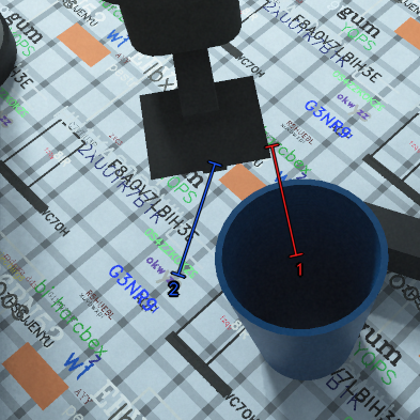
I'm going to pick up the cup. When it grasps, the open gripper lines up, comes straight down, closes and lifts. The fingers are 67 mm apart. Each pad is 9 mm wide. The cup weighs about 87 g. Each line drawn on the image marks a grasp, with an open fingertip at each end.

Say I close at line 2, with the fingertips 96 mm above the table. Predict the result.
The fingers miss it, and close on air.
